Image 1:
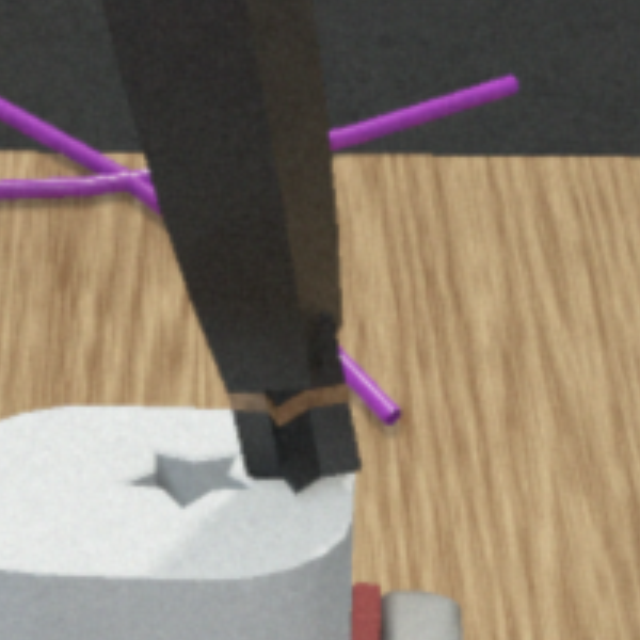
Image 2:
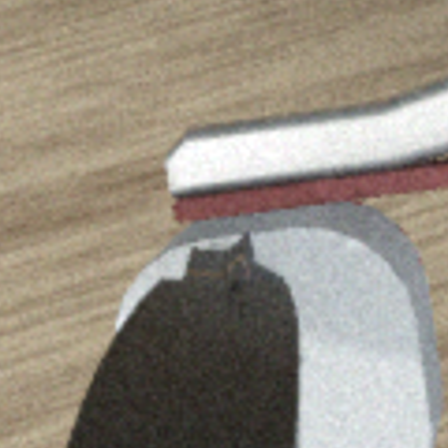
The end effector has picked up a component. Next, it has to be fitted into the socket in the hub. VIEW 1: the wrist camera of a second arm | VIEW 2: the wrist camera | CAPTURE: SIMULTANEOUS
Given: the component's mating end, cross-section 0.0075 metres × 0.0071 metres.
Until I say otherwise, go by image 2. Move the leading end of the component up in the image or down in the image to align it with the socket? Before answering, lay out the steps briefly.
Tip at [233, 275], socket at [248, 365]
Gap along the axis ≈ 0.9 mm
Pushed straight in, it lands at [235, 273]
Its miss has a component of 92.3 px up in the image
Scale that way ≈ 12.71 px/mm
Offset = 92.3 / 12.71 = 7.3 mm
Answer: down
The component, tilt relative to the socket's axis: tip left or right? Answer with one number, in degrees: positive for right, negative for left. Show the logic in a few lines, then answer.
Tip at [233, 275]
20 mm back along its center line: [208, 382]
If it were straight, that would be at [192, 329]
The difference has a component of 14.4 px right
At about 14.5 px/mm, that's 14.4 / 14.5 = 1.0 mm
Its tail end leans asin(1.0 / 20) = 3° that way, so its tip points left
Answer: -3
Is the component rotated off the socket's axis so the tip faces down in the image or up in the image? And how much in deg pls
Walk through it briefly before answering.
Tip at [233, 275]
20 mm back along its center line: [208, 382]
If it were straight, that would be at [192, 329]
The difference has a component of 53.8 px down in the image
At about 14.31 px/mm, that's 53.8 / 14.31 = 3.8 mm
Its tail end leans asin(3.8 / 20) = 11° that way, so its tip points up in the image
Answer: up, 11°
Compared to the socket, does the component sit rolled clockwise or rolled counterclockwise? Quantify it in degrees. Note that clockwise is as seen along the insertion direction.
clockwise, 10°
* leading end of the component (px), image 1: [308, 466]
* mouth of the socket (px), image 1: [190, 474]
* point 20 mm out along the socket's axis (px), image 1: [186, 161]
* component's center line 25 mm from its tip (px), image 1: [228, 72]
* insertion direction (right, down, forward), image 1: [-0.01, 0.90, 0.43]
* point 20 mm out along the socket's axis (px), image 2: [210, 430]
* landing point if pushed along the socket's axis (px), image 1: [308, 479]
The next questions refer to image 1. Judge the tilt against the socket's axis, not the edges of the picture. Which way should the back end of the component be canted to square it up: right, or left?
It should be canted right.
